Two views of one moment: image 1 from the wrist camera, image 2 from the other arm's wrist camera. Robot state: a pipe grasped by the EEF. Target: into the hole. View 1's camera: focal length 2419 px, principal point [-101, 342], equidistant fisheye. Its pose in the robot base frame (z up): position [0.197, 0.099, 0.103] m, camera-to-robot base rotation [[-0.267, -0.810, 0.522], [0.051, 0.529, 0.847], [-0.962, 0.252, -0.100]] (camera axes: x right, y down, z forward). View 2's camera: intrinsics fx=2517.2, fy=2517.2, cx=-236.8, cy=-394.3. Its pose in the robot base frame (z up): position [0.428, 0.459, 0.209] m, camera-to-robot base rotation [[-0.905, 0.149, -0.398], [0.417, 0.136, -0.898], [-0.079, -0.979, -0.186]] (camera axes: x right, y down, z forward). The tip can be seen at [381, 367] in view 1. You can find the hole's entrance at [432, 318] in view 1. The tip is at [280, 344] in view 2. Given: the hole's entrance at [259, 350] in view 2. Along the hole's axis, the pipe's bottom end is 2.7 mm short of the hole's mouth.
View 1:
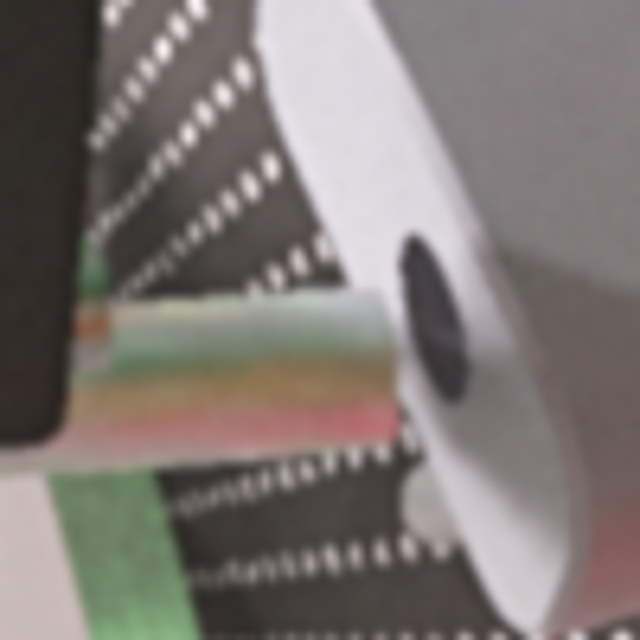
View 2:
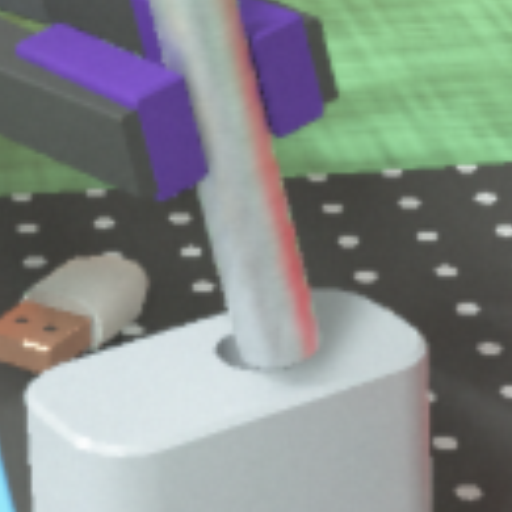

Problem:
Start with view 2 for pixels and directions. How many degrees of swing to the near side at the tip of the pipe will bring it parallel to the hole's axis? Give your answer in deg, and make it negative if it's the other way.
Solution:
+4

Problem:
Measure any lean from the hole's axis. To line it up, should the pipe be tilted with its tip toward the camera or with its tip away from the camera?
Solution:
Tilt it 4° with its tip toward the camera.

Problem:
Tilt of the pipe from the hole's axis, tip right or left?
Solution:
Right

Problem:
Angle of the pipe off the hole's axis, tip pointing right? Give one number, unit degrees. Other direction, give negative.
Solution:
+10

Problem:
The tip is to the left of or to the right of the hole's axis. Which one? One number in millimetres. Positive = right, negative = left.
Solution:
+2.5

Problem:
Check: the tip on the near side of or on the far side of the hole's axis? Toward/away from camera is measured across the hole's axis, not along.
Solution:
Near side
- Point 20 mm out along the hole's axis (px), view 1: [118, 404]
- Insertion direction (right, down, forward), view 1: [0.96, -0.25, 0.10]
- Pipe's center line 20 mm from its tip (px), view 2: [242, 197]
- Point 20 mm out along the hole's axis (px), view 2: [252, 197]
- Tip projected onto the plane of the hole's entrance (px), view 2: [281, 365]
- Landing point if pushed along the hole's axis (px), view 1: [421, 356]

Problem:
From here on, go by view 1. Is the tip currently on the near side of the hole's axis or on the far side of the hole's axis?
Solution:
Far side
